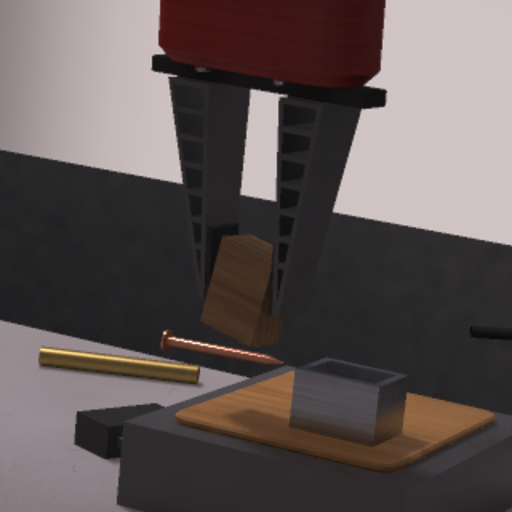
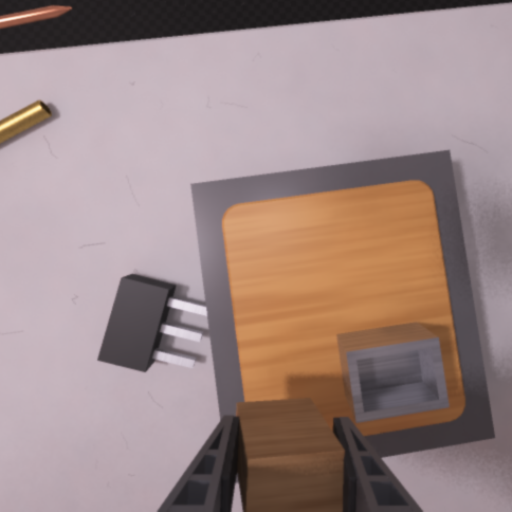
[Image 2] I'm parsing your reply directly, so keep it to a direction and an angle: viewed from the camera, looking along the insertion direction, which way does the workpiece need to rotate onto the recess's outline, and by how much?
counterclockwise 10°
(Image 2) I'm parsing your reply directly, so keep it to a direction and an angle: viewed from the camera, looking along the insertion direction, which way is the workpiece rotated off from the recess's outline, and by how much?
clockwise 10°
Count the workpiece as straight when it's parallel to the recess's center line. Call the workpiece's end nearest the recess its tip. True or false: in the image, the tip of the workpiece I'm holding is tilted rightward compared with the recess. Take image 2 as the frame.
False
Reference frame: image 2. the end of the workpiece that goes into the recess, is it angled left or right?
left
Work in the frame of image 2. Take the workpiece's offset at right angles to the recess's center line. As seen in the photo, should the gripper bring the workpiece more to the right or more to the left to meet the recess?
It should bring it more to the right.
